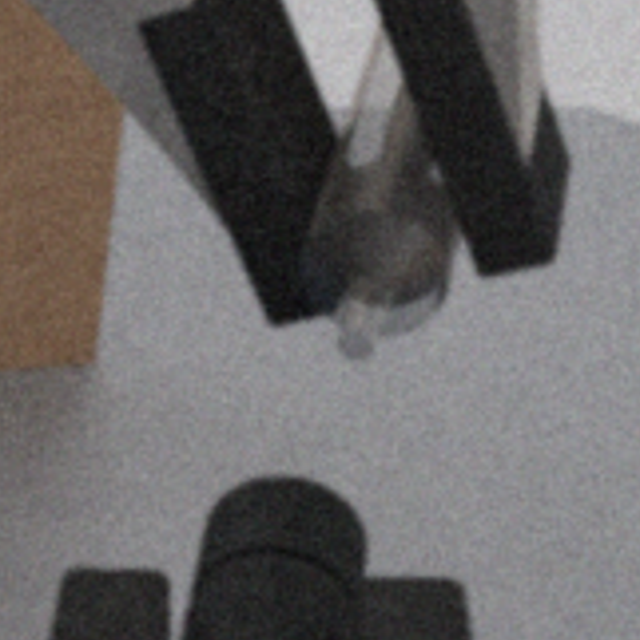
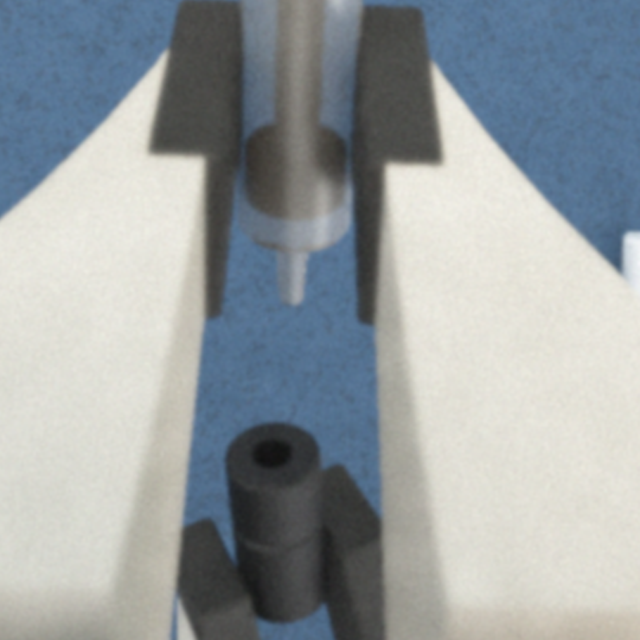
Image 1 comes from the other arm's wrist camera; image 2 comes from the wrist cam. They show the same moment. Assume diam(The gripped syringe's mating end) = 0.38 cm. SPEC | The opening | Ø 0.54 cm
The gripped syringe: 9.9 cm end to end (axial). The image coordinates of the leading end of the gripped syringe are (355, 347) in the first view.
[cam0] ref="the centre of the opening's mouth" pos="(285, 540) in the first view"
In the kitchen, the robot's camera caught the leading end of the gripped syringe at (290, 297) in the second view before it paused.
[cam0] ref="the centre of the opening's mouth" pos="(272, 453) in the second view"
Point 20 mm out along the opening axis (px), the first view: (308, 401)
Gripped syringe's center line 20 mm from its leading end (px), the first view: (388, 226)
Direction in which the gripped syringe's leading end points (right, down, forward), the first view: [-0.19, 0.60, -0.78]
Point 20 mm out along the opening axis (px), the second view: (260, 328)
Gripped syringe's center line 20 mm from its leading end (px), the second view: (295, 158)
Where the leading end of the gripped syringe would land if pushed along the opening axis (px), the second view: (303, 458)
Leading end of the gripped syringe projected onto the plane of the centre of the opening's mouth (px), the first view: (332, 517)
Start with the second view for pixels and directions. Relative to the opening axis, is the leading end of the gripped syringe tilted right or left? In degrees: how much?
5° left
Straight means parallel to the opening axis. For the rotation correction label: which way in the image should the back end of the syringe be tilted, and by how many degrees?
Left, 5°
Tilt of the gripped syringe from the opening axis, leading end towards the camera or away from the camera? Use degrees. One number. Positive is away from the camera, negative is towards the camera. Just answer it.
2
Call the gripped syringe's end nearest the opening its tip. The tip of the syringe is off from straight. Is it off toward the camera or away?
away
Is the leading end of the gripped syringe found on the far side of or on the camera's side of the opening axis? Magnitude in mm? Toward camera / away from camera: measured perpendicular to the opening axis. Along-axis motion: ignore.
1.3 mm to the camera's side
